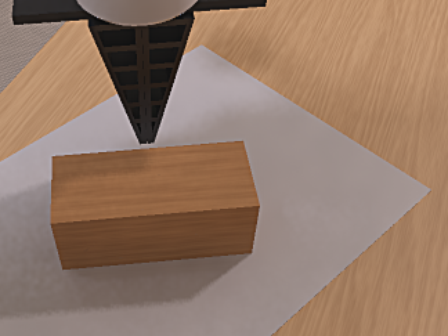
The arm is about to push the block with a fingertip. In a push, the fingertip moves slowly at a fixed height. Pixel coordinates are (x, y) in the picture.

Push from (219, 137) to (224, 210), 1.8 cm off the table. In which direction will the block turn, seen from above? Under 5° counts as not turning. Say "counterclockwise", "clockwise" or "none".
clockwise
